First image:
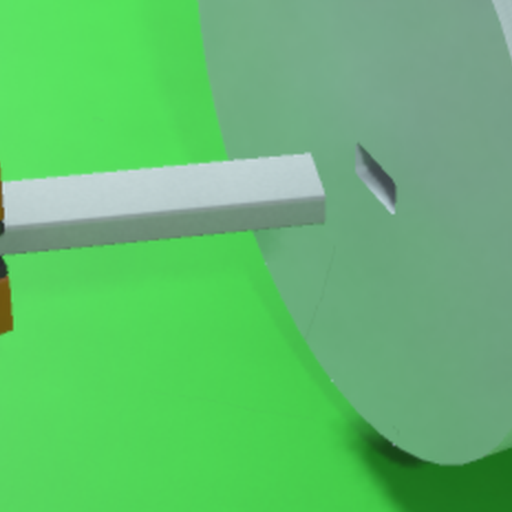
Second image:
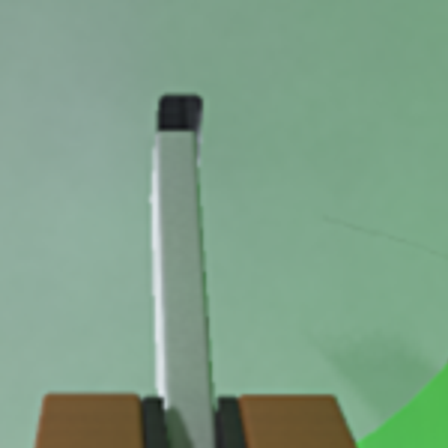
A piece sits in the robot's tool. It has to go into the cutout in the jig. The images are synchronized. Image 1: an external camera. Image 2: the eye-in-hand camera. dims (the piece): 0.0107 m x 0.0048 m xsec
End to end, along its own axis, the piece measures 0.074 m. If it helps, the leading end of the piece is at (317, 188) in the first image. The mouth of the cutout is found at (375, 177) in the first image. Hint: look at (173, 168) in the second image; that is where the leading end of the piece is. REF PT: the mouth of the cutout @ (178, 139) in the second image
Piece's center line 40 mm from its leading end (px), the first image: (20, 216)
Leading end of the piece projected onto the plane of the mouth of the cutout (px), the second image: (168, 139)
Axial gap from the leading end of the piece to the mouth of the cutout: 0.90 cm
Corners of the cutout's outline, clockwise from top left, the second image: (158, 94), (204, 94), (198, 183), (154, 183)

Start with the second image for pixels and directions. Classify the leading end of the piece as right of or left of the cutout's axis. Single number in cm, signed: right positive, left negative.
-0.12

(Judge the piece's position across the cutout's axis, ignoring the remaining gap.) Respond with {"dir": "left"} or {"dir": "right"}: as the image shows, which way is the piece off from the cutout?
{"dir": "left"}
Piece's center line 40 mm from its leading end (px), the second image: (185, 422)
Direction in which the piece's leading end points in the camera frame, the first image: [0.98, -0.10, 0.18]

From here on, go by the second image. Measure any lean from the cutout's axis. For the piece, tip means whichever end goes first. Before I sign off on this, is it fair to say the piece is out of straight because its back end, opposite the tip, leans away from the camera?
Yes
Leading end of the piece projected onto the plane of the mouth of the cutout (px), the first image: (375, 170)
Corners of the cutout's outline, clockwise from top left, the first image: (356, 139), (396, 183), (394, 217), (354, 172)

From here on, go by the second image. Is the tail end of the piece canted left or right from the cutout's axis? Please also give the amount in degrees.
Left, 3.7°
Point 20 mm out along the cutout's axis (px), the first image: (244, 216)

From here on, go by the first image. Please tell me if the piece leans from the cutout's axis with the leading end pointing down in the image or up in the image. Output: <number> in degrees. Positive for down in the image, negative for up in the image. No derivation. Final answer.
10.6

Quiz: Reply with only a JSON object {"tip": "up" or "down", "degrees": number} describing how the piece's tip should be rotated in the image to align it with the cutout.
{"tip": "up", "degrees": 10.6}

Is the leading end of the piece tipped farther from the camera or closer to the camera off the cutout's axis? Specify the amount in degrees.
Closer, 11.7°

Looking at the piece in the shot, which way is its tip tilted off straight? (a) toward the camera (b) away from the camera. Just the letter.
a
